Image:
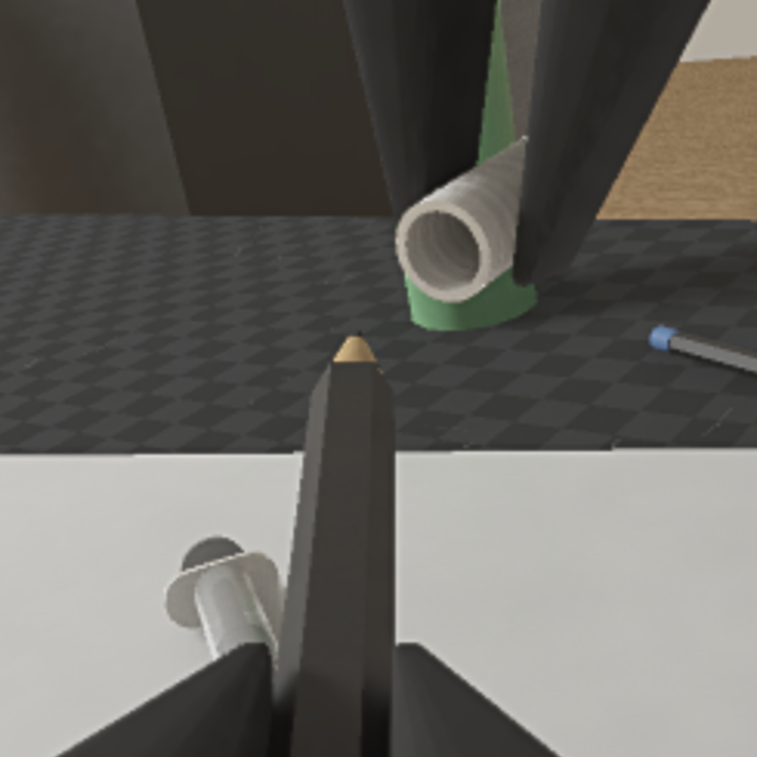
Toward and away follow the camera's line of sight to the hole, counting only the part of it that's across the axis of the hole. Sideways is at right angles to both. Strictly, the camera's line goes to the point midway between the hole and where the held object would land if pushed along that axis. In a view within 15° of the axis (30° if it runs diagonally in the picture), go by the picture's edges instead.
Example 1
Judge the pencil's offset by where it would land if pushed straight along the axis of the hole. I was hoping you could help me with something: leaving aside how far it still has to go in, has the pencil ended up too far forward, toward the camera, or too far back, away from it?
back

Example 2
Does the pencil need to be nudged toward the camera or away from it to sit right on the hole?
Toward it

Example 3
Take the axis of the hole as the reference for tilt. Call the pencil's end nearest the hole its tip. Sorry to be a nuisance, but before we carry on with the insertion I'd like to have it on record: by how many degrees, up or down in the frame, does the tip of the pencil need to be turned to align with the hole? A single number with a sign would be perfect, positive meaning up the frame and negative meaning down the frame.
-19°

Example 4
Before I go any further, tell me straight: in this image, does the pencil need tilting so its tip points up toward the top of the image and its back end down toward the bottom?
No

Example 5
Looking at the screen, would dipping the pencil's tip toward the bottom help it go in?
Yes

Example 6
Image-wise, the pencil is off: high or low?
Low

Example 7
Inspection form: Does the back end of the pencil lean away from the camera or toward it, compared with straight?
The back end leans 25° toward the camera.

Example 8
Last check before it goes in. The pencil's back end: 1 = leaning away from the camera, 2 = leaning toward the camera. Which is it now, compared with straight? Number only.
2
